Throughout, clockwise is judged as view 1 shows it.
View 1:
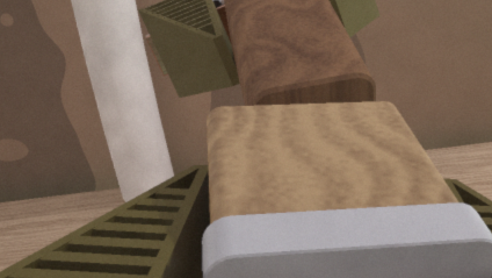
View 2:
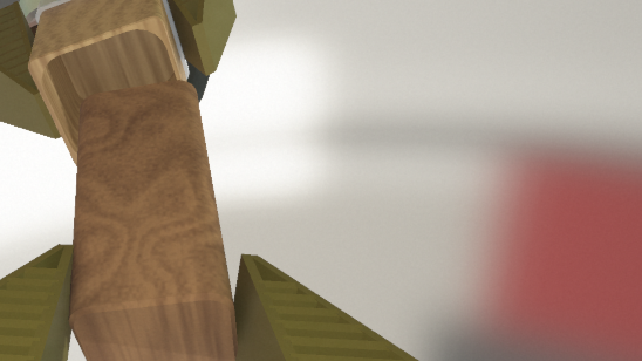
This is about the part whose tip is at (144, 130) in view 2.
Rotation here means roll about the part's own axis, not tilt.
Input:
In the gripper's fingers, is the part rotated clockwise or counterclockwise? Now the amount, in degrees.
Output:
12 degrees clockwise
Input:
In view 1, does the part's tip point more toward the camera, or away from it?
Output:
Toward
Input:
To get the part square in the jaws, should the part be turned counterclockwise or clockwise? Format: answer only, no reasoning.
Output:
Counterclockwise
